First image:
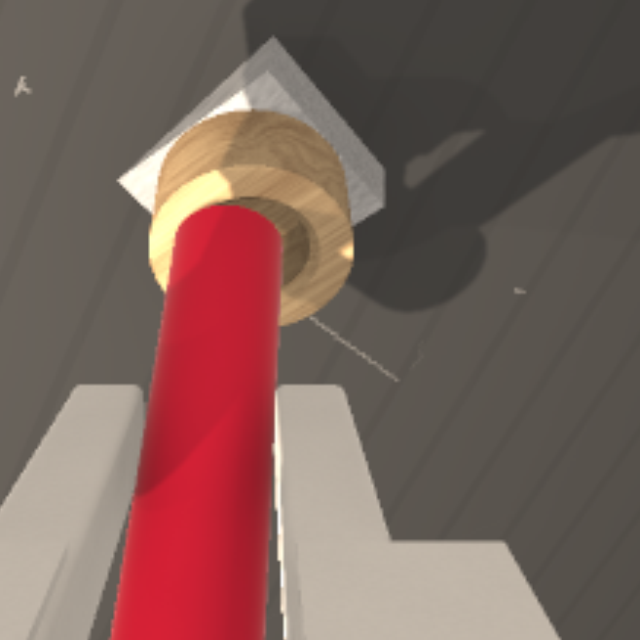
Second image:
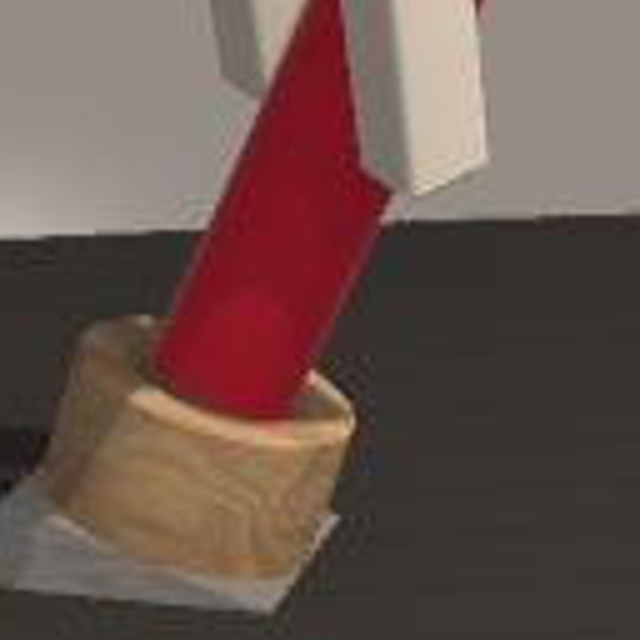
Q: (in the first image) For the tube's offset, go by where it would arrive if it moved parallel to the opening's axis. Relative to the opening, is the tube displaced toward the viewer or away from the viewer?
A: Toward the viewer
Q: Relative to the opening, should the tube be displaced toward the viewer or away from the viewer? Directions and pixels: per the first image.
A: Away from the viewer
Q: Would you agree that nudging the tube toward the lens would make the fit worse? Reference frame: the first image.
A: Yes
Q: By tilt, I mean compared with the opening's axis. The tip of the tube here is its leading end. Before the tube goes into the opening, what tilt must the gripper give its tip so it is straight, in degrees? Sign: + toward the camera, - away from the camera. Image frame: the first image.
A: -7°
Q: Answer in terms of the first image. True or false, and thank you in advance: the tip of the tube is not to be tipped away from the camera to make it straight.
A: False
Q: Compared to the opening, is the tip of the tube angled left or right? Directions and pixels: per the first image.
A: Right.
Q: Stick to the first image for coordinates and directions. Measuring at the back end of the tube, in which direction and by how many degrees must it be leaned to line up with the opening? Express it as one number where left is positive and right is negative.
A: -3°
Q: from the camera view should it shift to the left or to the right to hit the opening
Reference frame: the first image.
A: to the right
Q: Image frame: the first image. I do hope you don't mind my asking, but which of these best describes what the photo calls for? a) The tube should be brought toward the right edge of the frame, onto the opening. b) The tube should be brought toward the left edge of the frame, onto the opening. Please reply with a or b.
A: a
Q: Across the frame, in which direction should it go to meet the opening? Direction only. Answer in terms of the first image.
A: right
